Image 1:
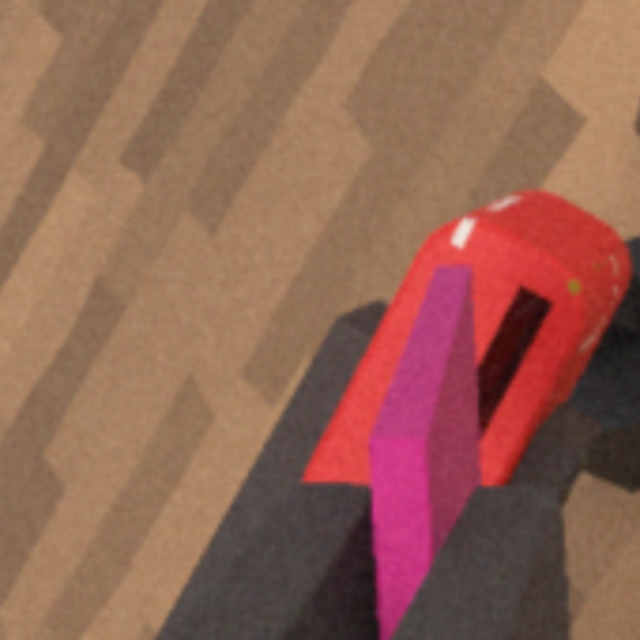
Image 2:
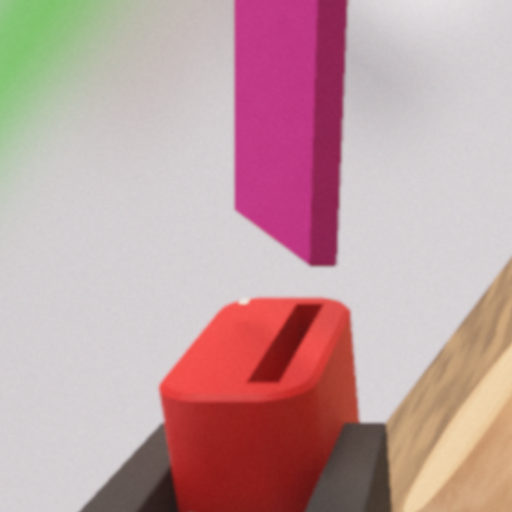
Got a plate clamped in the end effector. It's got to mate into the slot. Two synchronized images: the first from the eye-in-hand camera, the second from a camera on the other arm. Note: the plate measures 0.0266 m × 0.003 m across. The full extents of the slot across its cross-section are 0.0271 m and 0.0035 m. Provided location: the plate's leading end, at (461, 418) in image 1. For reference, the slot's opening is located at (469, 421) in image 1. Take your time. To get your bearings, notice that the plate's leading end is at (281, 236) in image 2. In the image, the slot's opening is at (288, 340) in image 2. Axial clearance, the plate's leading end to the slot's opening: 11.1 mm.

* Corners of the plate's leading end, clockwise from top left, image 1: (436, 265), (471, 265), (485, 565), (451, 566)
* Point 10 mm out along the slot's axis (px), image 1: (451, 439)
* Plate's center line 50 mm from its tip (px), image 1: (438, 538)
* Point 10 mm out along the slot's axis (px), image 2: (278, 252)
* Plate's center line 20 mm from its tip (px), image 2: (285, 42)
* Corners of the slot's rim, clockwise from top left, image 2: (296, 303), (324, 303), (279, 383), (245, 383)
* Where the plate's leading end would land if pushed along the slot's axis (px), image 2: (292, 333)
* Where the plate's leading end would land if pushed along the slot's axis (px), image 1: (480, 400)

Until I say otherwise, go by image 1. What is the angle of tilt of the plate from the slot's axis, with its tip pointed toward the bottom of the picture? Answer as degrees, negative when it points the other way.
-1

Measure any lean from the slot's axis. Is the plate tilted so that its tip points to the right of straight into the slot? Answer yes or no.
no

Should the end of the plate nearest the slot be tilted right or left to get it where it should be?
right

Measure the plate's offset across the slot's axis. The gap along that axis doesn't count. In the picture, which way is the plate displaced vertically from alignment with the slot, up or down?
Up

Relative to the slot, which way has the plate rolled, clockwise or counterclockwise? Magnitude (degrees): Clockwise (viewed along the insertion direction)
Counterclockwise, 30°
